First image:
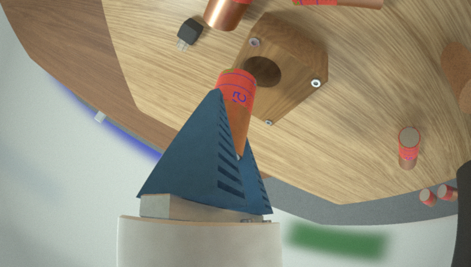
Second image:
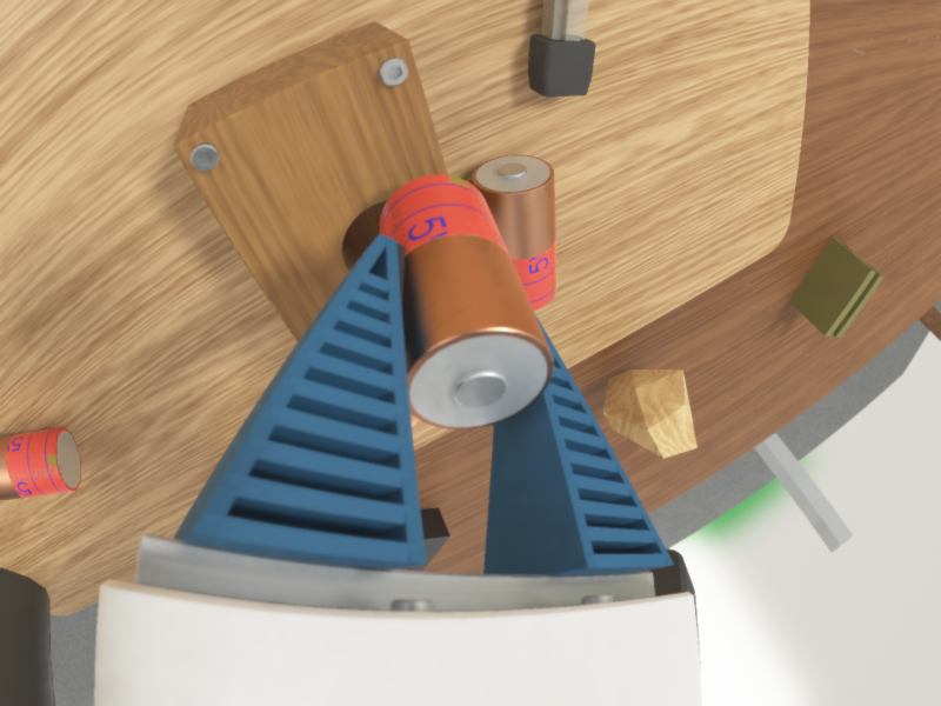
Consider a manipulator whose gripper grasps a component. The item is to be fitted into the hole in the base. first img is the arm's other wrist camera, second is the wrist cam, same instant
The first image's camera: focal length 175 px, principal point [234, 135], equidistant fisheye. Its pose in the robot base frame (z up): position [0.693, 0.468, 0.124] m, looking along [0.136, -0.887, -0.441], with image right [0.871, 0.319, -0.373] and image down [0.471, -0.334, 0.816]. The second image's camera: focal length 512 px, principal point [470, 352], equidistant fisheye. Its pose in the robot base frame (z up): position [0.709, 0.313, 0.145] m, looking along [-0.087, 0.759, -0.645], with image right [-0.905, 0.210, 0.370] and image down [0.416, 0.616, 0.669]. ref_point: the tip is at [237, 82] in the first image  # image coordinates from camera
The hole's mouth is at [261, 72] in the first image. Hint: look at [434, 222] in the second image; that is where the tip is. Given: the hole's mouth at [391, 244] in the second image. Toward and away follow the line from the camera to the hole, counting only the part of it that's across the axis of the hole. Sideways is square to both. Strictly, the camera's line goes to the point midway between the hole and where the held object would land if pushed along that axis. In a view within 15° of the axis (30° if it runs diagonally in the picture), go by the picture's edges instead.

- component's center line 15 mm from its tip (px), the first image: [232, 100]
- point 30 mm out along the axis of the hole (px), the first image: [246, 105]
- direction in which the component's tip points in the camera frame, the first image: [0.22, -0.89, 0.40]
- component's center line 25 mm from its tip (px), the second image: [453, 289]
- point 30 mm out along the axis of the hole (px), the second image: [427, 315]
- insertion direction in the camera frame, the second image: [-0.37, -0.67, 0.65]
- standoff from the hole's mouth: 10.7 mm
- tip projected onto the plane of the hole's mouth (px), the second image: [421, 202]
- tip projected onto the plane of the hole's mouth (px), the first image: [243, 72]
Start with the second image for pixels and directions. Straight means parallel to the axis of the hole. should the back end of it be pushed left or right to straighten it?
right
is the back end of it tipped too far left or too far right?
left
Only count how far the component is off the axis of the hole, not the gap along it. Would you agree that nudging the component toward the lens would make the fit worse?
Yes
